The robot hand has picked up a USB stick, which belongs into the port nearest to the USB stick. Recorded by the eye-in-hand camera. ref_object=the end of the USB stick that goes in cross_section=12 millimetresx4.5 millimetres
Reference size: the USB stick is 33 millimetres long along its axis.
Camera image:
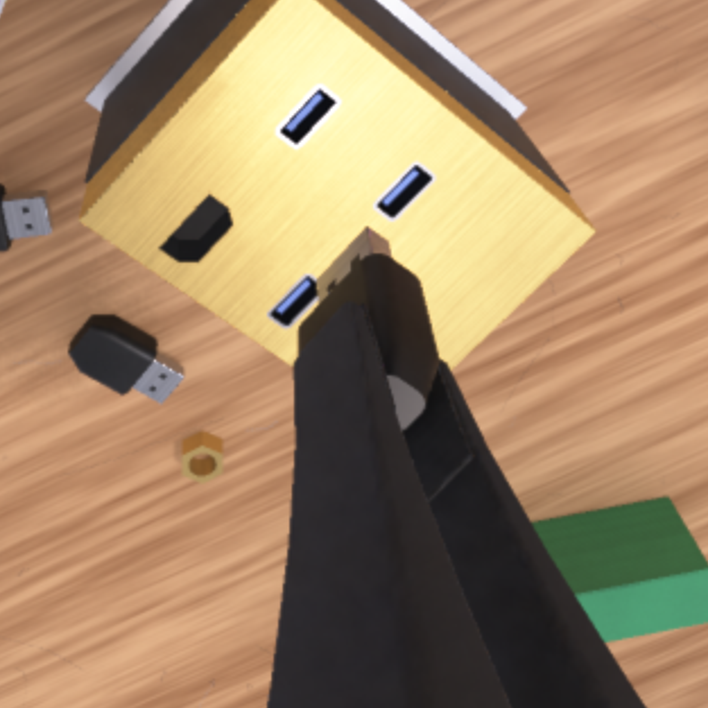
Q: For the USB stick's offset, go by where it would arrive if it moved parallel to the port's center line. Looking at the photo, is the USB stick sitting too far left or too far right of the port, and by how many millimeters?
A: Too far right, 1.0 mm

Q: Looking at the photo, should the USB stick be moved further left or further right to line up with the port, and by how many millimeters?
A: Further left, 1.0 mm

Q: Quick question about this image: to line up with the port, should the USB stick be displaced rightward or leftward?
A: It should be displaced leftward.

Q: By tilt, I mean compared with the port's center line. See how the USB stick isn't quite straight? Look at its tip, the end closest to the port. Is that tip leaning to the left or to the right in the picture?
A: Right
